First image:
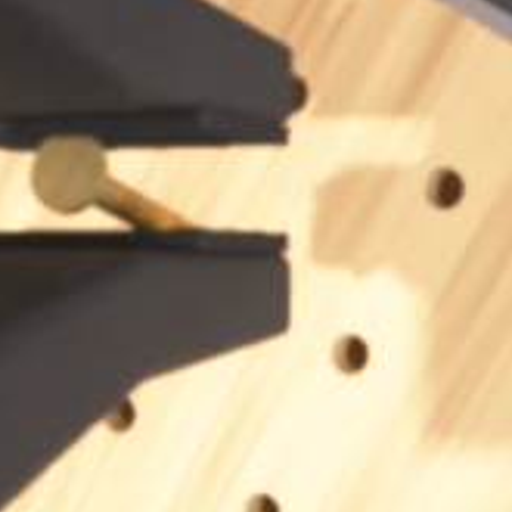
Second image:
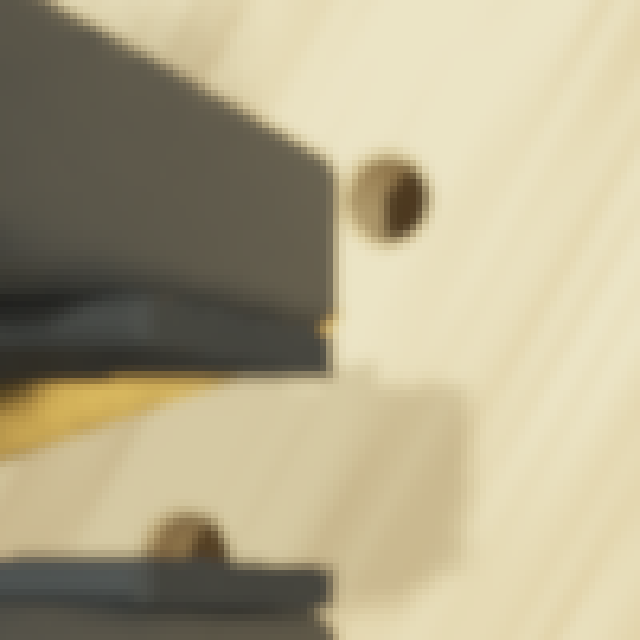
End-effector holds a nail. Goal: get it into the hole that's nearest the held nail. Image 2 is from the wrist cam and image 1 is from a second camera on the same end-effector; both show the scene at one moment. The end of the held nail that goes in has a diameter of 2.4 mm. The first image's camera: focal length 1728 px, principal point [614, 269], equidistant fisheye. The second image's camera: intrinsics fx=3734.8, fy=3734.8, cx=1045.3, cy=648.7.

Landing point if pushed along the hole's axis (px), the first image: [331, 292]
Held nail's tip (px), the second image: [339, 312]
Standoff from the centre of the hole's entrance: 9.4 mm
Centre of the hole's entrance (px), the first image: [349, 354]
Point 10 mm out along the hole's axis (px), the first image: [308, 359]
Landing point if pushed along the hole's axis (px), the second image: [425, 332]
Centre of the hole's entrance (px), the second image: [386, 199]
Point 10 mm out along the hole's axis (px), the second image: [291, 168]
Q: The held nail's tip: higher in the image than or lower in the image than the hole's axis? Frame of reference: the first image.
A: Higher
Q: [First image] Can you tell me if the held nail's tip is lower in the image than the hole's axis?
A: No
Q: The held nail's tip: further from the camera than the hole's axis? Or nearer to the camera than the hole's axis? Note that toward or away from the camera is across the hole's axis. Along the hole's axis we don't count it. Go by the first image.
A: Further
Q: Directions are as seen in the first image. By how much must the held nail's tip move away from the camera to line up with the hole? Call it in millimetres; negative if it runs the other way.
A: -1.2
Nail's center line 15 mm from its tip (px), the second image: [180, 364]
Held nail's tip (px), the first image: [292, 293]
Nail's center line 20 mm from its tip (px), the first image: [194, 241]
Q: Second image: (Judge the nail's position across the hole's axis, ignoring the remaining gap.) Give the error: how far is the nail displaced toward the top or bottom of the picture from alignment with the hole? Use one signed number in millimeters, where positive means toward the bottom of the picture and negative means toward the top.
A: +4.8 mm
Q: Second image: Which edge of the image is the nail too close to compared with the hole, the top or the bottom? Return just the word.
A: bottom
